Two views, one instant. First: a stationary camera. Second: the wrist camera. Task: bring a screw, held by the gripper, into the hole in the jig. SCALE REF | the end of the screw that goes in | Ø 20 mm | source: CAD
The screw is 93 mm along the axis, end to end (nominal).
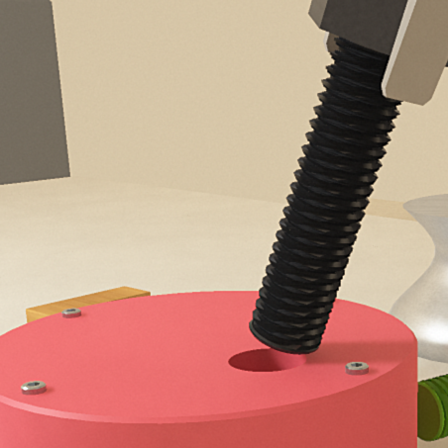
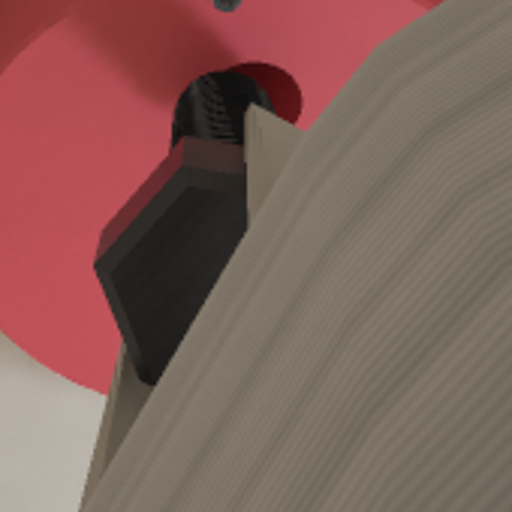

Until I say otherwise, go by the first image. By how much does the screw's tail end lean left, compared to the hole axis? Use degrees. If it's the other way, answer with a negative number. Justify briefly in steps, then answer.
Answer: Tip at [283, 336]
50 mm back along its center line: [342, 154]
If it were straight, that would be at [276, 140]
The difference has a component of 64.2 px right
At about 4.16 px/mm, that's 64.2 / 4.16 = 15.4 mm
Its tail end leans asin(15.4 / 50) = 18° that way, so its tip points left
Answer: -18
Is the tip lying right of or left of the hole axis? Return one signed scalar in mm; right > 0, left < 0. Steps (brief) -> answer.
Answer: Tip at [283, 336], hole at [267, 359]
Gap along the axis ≈ 4.9 mm
Pushed straight in, it lands at [284, 354]
Its miss has a component of 17.2 px right
Scale that way ≈ 3.85 px/mm
Offset = 17.2 / 3.85 = 4.5 mm
Answer: 4.5
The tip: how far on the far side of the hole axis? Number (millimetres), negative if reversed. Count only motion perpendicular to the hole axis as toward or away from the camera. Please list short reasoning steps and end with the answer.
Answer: The first image: tip at [283, 336], hole at [267, 359]
The second image: tip at [224, 118], hole at [251, 106]
Let g be the gap along the axis, d the offset away from the first image's camera, and s the offset to the right in the first image
s ≈ 4.5 mm
In the first image it looks 5.8 mm out along the axis: 0.95 g + 0.3 d = 5.8
In the second image it looks -5.6 mm across the axis (right is positive): -0.85 d - 0.53 s = -5.6
Solving: g = 4.9 mm, d = 3.8 mm
Answer: 3.8
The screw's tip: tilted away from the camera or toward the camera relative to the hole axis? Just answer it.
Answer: away
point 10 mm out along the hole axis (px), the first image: [265, 322]
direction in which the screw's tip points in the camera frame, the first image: [-0.29, 0.84, 0.45]
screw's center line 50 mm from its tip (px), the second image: [226, 195]
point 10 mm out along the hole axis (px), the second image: [256, 135]
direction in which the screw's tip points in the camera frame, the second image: [0.02, -0.34, 0.94]
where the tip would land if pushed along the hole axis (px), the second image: [221, 104]
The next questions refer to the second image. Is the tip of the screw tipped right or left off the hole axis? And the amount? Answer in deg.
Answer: right, 1 degree
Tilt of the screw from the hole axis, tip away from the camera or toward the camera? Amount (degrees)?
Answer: away, 21 degrees
